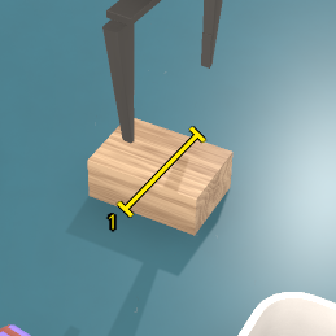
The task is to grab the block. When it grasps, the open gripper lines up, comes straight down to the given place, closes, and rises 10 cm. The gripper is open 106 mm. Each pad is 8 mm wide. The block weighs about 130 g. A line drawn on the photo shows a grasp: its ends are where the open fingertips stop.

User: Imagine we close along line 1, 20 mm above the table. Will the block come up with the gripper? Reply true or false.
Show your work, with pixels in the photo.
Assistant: Open fingertips: (125, 209) and (197, 134)
Way in: clear.
The fingers overlap it by 16 mm from their tips.
Width at the pads: 63 mm
Once gripped, the pads press on it head-on.
Weight: about 130 g
Center of mass: (160, 173), 1 mm horizontally from the middle of where it's gripped
The pads can hold that.
Answer: true
